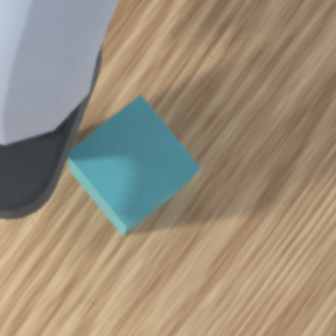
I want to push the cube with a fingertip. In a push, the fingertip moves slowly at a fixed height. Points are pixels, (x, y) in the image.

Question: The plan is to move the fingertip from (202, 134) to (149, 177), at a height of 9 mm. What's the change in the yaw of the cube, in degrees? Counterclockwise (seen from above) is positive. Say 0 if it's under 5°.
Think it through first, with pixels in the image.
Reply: In the image, it goes mostly left.
The center of mass is at (131, 168). Projected to the push's height, it's at (130, 174).
The push's line passes below the center of mass.
Pushing left, below the center of mass, turns it clockwise.
Answer: -29
